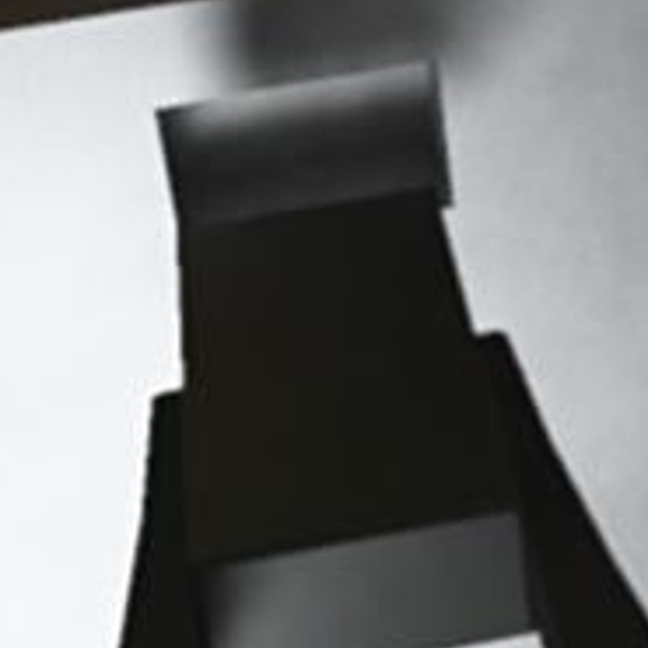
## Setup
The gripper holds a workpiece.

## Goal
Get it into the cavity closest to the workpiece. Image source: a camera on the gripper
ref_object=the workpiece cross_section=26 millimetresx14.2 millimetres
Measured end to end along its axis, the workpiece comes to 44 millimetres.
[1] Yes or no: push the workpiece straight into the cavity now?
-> Yes. It's lined up and straight, so push it straight in.
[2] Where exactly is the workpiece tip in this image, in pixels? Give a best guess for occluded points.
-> (314, 262)
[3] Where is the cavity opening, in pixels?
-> (307, 159)
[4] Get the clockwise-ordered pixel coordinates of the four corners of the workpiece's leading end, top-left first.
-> (181, 230), (429, 187), (442, 292), (201, 335)
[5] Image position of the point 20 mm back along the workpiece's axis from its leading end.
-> (335, 396)
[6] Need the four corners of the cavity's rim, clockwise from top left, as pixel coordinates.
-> (152, 108), (437, 60), (455, 207), (180, 255)
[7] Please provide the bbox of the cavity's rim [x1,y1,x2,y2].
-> [152, 60, 455, 255]
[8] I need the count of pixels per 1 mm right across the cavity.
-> 9.2
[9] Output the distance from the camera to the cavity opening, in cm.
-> 19.8 cm
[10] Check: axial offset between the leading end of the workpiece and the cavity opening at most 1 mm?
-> no
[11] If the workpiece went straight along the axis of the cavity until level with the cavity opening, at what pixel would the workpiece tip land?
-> (300, 170)
